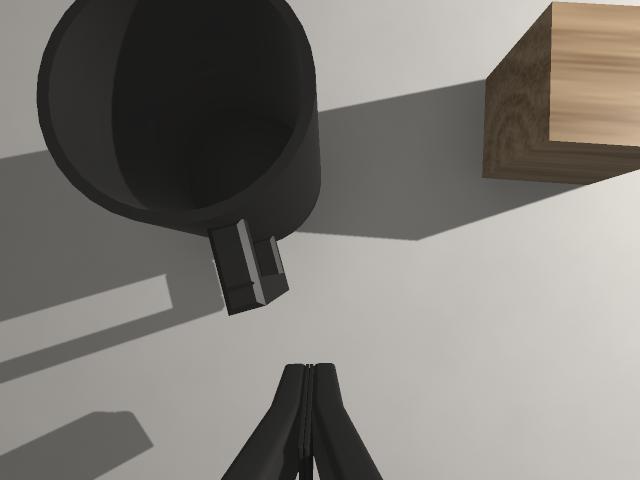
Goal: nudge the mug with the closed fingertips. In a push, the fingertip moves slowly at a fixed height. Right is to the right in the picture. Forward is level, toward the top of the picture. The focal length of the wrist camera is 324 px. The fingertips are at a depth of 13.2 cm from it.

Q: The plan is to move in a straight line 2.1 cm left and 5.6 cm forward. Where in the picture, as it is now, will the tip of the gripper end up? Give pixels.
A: [261, 250]

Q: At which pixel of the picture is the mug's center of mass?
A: [235, 165]

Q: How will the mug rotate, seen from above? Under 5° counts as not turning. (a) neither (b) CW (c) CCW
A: a

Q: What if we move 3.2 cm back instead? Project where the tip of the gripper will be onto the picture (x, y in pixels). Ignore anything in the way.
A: [310, 470]

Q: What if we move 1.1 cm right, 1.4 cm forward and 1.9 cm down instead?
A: [336, 343]
